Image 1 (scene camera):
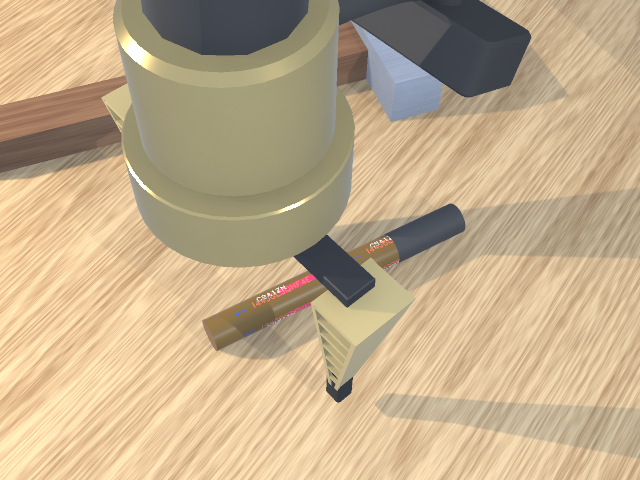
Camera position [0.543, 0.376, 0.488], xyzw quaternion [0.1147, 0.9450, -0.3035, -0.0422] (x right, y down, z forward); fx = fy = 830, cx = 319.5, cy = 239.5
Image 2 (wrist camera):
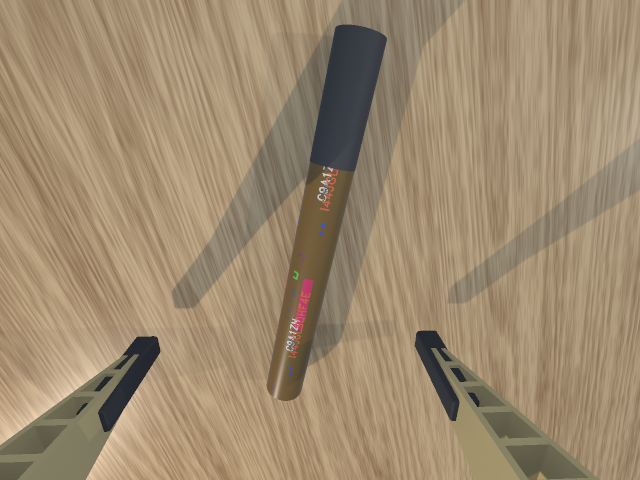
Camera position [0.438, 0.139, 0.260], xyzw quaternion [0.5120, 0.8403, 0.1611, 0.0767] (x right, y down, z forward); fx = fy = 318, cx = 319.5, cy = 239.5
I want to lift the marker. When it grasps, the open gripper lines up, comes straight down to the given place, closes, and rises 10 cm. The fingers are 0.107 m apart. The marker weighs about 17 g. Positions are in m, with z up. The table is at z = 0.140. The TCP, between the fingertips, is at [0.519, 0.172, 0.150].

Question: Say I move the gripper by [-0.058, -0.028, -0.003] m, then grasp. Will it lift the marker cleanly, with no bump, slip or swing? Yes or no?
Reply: Yes

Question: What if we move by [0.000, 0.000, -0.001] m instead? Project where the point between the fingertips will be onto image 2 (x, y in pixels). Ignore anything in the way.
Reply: [288, 340]

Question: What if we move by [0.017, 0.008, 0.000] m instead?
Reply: [288, 376]
